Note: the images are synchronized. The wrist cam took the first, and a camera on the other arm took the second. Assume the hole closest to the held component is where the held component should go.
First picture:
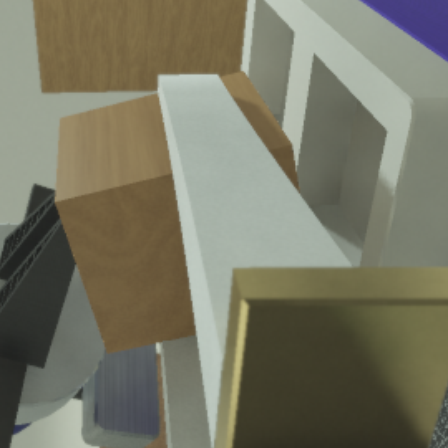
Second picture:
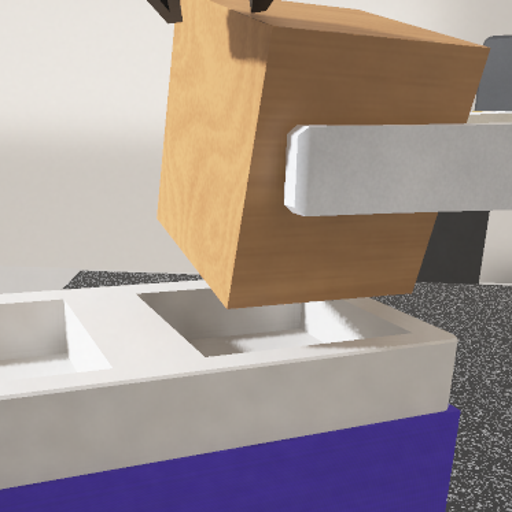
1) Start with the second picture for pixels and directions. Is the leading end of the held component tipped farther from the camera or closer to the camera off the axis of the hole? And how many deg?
13° farther
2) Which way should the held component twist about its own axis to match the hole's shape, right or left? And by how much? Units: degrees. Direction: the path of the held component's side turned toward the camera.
1° left
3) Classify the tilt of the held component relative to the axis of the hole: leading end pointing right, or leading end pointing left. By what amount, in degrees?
7° left
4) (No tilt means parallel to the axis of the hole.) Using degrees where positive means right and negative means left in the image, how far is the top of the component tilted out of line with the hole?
7°
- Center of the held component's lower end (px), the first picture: (278, 182)
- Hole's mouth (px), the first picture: (330, 175)
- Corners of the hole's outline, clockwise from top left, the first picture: (313, 52), (387, 130), (349, 315), (291, 205)
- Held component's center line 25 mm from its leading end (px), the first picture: (190, 203)
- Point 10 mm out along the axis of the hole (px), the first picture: (294, 176)
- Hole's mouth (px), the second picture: (263, 311)
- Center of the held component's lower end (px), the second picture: (277, 254)
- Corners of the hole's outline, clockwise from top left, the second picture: (135, 293), (303, 281), (412, 332), (205, 357)
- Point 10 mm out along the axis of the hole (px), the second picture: (265, 275)
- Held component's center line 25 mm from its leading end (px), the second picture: (296, 160)
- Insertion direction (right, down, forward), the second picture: [-0.03, 0.95, 0.31]
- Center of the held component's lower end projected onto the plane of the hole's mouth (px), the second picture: (274, 310)
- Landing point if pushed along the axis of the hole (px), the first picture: (334, 181)
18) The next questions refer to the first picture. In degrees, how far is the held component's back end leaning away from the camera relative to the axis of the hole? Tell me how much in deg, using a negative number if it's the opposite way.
7
